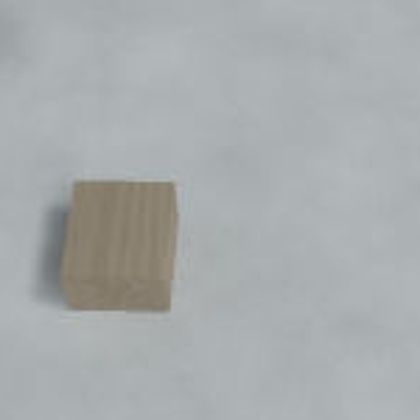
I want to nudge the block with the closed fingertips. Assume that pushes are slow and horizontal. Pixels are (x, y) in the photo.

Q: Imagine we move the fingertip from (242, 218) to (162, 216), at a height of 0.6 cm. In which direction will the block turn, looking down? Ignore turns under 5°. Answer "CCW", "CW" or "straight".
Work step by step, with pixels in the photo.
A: In the photo, it goes mostly left.
The center of mass is at (121, 245). Projected to the push's height, it's at (122, 249).
The push's line passes above the center of mass.
Pushing left, above the center of mass, turns it counterclockwise.
Answer: CCW
